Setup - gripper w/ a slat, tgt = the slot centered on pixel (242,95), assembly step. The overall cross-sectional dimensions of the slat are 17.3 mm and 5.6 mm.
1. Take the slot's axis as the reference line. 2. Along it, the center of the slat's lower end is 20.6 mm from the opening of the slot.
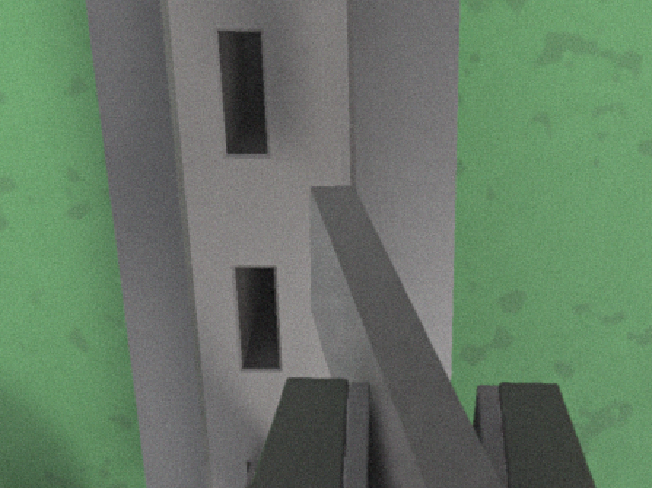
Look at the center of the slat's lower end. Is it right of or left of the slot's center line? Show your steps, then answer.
Tip at (331, 248), slot at (242, 95)
Gap along the axis ≈ 20.6 mm
Pushed straight in, it lands at (337, 196)
Its miss has a component of 117.9 px right
Scale that way ≈ 7.01 px/mm
Offset = 117.9 / 7.01 = 16.8 mm
Final answer: right
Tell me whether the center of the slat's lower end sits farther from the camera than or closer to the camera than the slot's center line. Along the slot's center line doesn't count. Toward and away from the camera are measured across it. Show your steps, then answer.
Tip at (331, 248), slot at (242, 95)
Gap along the axis ≈ 20.6 mm
Pushed straight in, it lands at (337, 196)
Its miss has a component of 70.1 px farther from the camera
Scale that way ≈ 6.62 px/mm
Offset = 70.1 / 6.62 = 10.6 mm
Final answer: farther
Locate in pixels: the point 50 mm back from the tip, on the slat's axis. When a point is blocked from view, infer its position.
(412, 459)
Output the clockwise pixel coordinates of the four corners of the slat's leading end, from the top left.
(309, 186), (353, 185), (351, 306), (310, 308)
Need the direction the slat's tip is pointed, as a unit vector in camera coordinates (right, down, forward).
[-0.24, -0.45, 0.86]
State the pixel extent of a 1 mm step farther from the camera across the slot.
6.9
